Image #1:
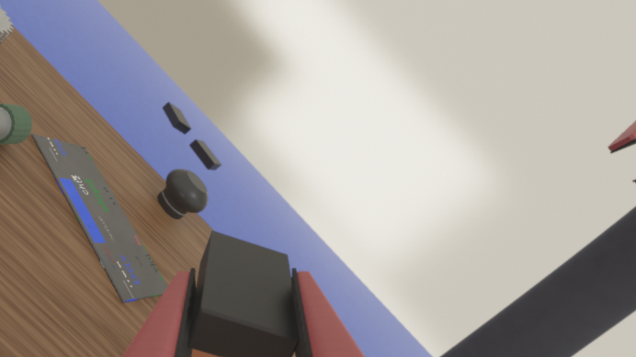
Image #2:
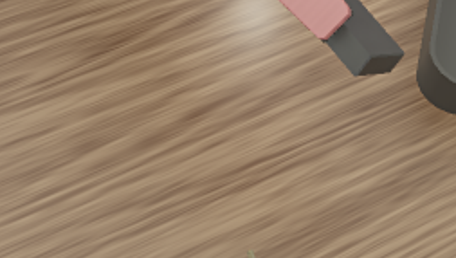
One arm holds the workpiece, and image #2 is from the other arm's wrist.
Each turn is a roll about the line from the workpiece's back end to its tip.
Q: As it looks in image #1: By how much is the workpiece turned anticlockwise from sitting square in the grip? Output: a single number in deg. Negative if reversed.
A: -19

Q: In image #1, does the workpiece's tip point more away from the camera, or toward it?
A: away
